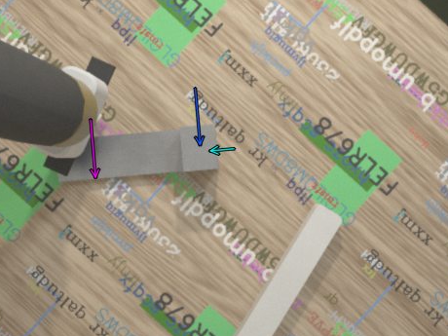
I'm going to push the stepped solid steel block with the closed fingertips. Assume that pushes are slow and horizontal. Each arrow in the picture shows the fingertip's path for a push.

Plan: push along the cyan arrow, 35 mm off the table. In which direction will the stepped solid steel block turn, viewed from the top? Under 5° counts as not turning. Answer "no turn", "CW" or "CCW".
no turn
